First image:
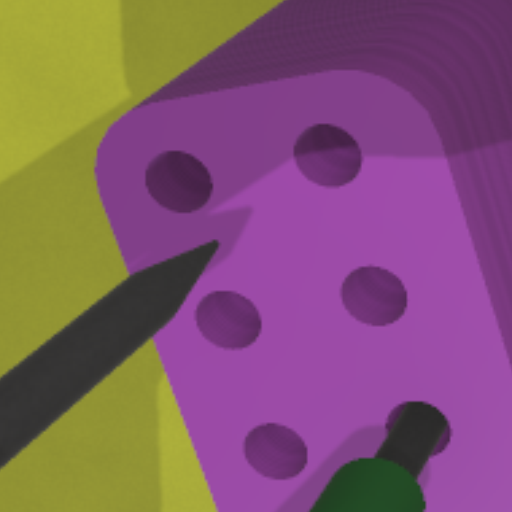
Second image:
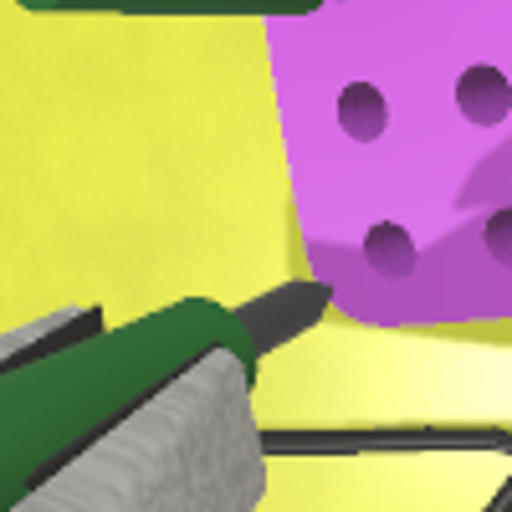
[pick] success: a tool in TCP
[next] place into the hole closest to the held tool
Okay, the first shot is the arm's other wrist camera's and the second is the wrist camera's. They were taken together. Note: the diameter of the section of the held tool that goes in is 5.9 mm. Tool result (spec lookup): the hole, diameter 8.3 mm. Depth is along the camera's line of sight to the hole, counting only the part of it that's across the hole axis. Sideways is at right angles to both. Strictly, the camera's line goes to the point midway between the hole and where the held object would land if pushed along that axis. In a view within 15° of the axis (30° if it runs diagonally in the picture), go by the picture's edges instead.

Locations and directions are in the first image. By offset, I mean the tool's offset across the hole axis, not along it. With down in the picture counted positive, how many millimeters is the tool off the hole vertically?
-2 mm
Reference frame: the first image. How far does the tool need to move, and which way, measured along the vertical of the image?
2 mm toward the bottom
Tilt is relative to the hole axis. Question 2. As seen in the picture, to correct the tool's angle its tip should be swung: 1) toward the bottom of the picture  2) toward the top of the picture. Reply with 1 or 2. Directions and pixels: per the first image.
2
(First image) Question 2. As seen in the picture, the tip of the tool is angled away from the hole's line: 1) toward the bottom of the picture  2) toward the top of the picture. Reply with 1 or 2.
1
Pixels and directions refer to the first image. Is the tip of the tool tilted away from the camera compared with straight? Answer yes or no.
no
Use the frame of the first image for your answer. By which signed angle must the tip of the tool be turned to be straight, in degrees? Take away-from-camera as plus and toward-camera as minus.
+4°
